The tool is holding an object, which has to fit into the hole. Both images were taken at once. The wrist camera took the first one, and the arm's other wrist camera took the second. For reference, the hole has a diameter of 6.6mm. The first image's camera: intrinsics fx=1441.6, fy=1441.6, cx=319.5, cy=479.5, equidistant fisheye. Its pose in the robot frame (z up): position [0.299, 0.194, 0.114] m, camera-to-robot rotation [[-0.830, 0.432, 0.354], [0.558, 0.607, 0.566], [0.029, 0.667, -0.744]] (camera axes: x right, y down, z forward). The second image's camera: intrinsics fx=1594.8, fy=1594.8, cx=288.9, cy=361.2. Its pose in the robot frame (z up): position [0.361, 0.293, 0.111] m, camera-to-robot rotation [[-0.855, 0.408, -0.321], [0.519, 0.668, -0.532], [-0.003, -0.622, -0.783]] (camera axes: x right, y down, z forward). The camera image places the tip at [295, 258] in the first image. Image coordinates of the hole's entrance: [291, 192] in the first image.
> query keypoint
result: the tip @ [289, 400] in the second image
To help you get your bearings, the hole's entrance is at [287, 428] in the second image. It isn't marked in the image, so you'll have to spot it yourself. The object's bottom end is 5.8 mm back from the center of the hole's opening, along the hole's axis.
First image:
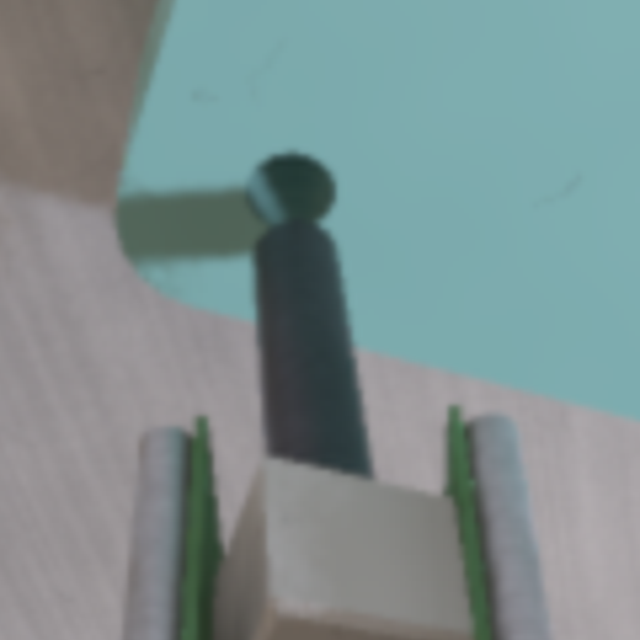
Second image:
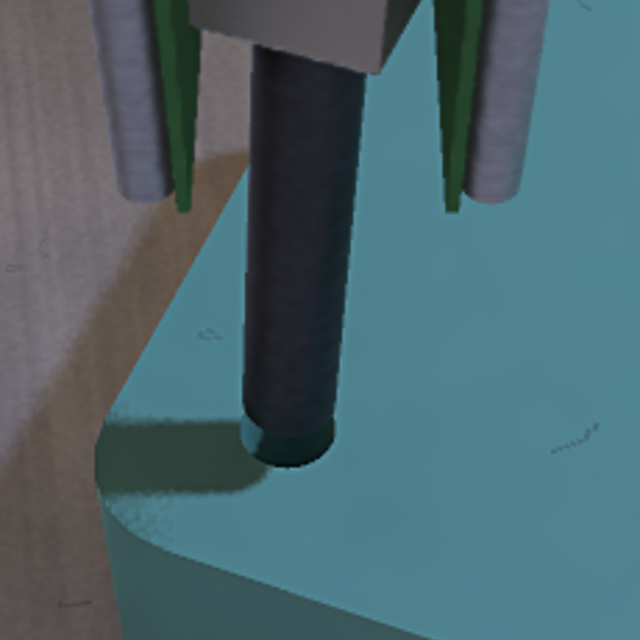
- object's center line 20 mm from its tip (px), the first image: [314, 425]
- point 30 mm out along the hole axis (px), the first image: [298, 466]
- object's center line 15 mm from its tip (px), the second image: [299, 230]
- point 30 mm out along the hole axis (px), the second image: [285, 98]
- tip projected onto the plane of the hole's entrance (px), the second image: [289, 451]
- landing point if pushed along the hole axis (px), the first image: [294, 215]

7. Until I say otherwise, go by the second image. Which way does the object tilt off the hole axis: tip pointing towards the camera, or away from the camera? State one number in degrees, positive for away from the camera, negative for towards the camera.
-4

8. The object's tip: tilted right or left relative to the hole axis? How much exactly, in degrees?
2 degrees left

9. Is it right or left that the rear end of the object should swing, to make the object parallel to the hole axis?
left

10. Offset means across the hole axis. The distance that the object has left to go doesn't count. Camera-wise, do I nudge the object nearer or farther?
farther

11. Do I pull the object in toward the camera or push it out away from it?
Push it out away from the camera, 1.9 mm.
